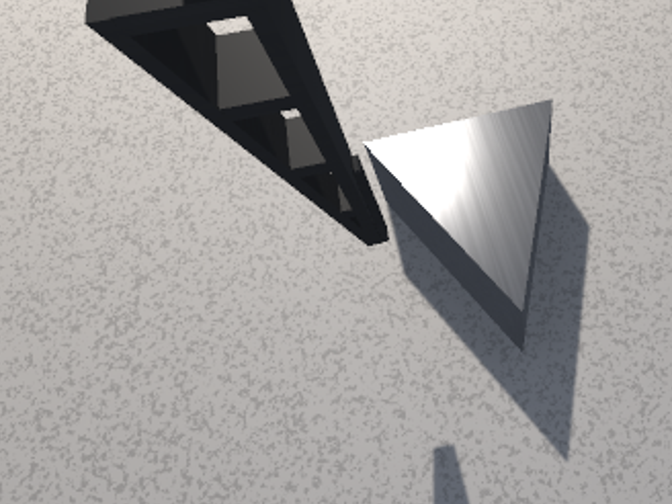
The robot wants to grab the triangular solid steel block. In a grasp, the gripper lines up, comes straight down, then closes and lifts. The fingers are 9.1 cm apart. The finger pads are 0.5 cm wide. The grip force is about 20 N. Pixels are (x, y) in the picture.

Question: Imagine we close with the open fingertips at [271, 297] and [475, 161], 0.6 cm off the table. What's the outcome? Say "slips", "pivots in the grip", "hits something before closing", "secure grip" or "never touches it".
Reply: hits something before closing
